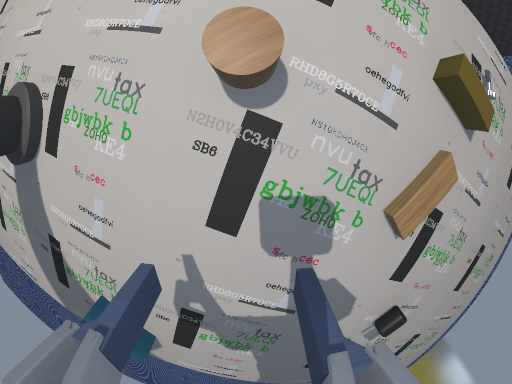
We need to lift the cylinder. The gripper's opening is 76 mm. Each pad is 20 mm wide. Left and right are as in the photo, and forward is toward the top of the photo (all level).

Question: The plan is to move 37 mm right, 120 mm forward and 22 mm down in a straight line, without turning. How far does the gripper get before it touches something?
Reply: About 112 mm
